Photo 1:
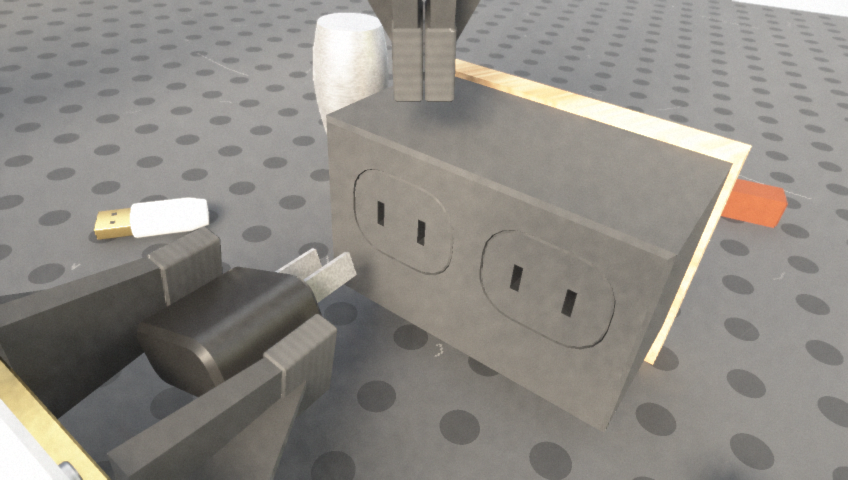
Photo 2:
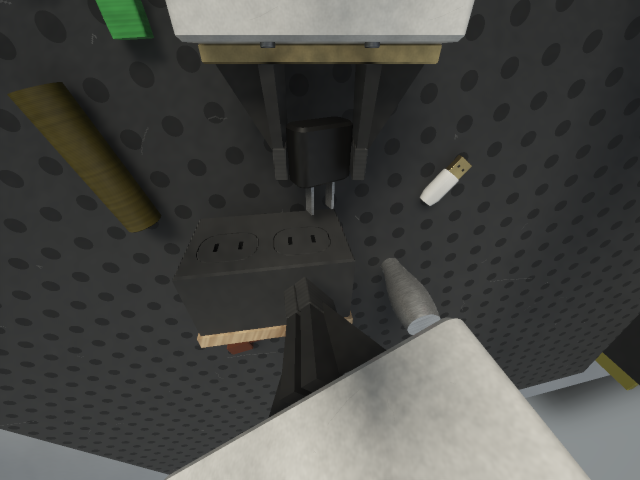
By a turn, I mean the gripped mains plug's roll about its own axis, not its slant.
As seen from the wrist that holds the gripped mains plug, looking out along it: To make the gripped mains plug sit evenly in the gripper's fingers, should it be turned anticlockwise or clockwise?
Clockwise
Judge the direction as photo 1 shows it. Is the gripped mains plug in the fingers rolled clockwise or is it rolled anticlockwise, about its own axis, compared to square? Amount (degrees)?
31° anticlockwise
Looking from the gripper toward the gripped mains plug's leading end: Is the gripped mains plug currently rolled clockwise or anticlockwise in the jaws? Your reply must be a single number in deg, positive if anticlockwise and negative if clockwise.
31
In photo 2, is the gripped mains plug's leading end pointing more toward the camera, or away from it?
Away
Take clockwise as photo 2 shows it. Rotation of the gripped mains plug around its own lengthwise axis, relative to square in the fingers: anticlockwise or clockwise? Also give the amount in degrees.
31° anticlockwise
